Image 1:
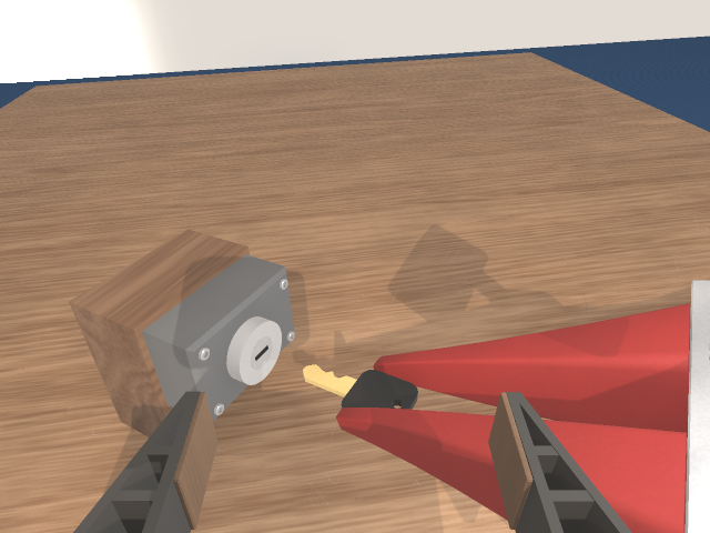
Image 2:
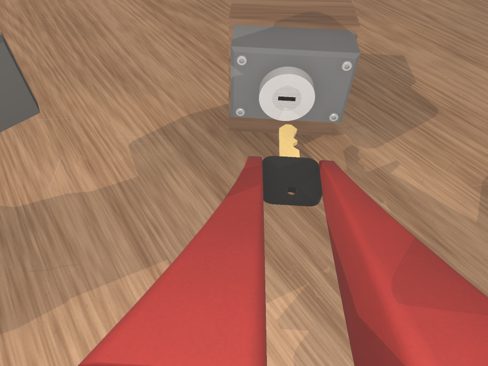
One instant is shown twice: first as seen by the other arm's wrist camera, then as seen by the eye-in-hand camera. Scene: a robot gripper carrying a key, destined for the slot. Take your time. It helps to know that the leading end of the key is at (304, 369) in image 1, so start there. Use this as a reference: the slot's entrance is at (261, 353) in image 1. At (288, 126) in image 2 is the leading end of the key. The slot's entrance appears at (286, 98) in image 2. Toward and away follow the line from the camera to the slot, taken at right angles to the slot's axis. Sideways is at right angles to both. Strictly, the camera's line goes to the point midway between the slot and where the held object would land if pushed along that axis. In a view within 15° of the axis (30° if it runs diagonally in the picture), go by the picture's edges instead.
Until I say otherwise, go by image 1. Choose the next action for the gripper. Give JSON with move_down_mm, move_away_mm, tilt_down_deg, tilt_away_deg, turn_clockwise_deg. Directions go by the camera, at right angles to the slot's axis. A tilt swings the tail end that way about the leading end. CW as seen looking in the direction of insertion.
{"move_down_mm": 0.0, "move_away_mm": 0.0, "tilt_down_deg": 0, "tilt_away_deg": 0, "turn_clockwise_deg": 0}
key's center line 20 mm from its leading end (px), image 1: (348, 387)
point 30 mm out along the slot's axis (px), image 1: (322, 377)
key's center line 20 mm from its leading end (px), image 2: (289, 156)
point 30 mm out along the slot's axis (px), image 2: (288, 138)
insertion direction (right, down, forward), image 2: [0.05, -0.74, 0.68]
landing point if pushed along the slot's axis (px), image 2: (286, 98)
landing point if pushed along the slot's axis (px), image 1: (261, 352)
